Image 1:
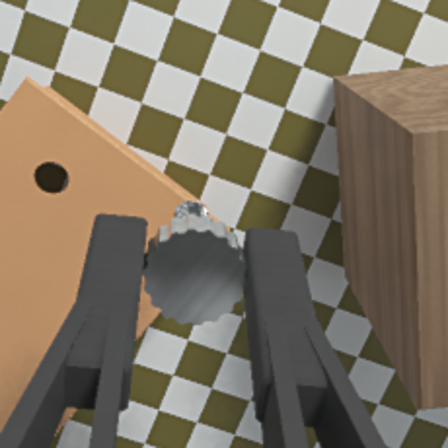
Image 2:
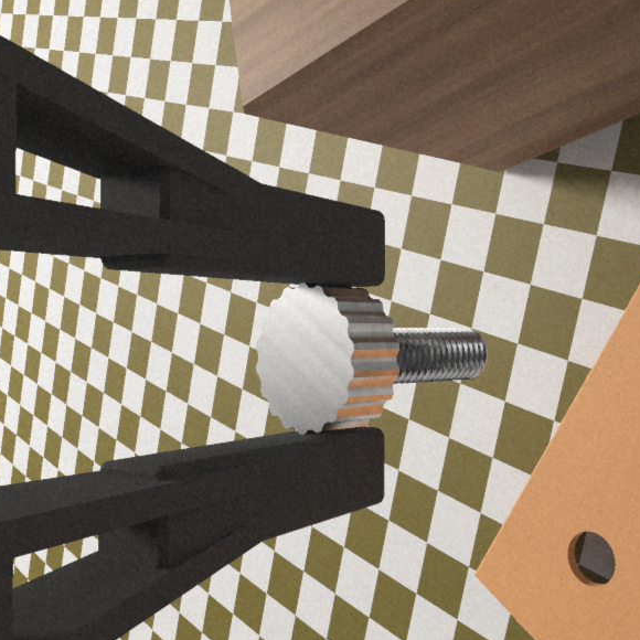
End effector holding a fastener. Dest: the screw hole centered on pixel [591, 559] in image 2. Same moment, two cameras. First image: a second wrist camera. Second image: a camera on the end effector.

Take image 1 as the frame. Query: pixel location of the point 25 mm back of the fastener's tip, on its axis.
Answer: (194, 277)
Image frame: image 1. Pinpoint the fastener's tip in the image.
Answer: (191, 215)
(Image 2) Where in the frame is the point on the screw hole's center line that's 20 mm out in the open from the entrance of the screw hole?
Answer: (500, 592)
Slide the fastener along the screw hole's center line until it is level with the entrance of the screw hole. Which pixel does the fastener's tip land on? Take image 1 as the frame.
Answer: (189, 178)
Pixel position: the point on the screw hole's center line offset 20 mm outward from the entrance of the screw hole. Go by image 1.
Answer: (31, 212)
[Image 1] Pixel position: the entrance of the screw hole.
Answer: (50, 179)
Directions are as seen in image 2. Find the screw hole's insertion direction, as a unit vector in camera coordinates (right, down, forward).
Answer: [0.68, 0.01, 0.73]
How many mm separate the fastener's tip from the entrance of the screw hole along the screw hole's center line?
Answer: 22.2 mm
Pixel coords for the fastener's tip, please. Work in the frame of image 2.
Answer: (469, 353)
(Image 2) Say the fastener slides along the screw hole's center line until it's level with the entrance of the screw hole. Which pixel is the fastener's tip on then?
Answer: (572, 351)
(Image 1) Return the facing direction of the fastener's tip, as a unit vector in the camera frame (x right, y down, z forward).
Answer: [-0.02, -0.23, 0.97]
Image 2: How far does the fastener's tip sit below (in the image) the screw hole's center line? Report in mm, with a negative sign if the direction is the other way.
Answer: -27.3
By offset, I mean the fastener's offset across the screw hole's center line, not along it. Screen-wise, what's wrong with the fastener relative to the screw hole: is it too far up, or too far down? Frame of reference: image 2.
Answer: It's too far up on the screen.
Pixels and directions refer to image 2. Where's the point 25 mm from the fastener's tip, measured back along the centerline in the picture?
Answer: (304, 358)
